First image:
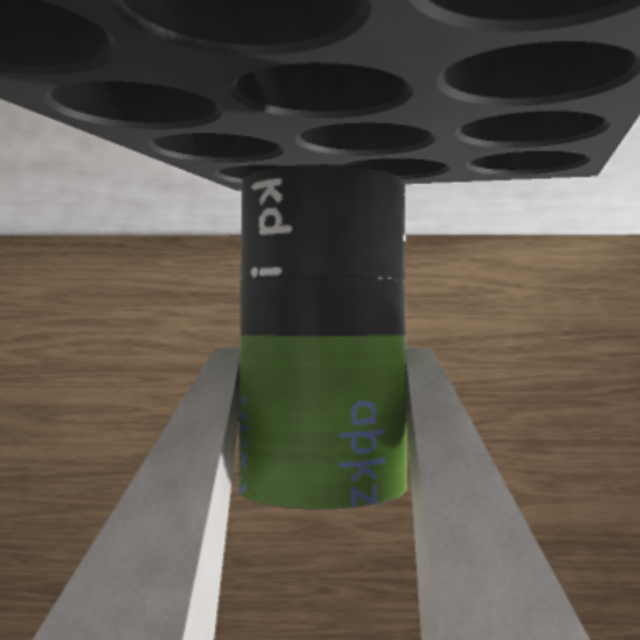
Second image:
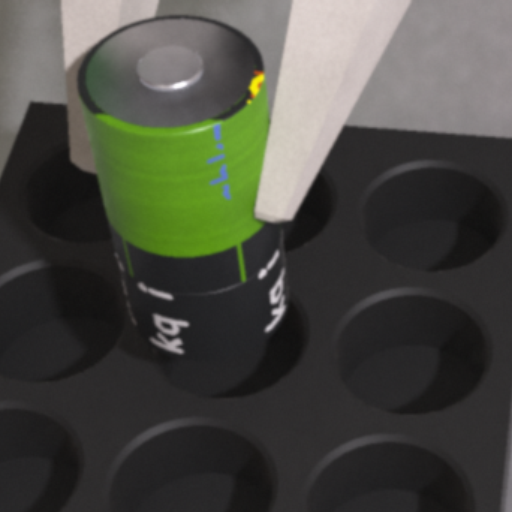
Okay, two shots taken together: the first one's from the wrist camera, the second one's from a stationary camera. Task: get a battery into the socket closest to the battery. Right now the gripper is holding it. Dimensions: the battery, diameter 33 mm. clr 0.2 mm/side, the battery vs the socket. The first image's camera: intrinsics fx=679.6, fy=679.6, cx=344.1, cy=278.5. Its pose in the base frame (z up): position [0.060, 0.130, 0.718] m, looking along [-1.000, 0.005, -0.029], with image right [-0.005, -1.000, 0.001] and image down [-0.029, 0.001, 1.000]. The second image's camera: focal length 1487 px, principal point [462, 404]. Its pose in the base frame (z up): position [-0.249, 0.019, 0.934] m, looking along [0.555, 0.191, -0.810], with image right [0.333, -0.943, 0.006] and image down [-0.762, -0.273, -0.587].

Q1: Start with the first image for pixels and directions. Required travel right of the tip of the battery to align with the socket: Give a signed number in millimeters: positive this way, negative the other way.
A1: 0
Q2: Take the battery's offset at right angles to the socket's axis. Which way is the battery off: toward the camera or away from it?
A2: Away from the camera, 5 mm.
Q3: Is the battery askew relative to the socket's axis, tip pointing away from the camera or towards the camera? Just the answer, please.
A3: away
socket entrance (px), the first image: [321, 94]
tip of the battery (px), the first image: [323, 182]
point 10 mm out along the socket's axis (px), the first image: [321, 144]
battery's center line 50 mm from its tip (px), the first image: [323, 431]
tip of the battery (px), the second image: [209, 302]
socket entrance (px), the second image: [228, 334]
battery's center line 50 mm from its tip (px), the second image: [178, 119]
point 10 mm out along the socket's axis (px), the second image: [223, 305]
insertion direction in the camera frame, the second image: [-0.01, 0.59, 0.81]
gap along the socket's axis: 17 mm
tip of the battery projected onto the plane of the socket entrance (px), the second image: [219, 351]
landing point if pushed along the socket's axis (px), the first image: [323, 101]
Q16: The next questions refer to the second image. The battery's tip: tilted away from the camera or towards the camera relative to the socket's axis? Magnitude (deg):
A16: towards, 2 degrees
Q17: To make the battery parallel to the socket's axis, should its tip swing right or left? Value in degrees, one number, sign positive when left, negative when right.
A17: -1
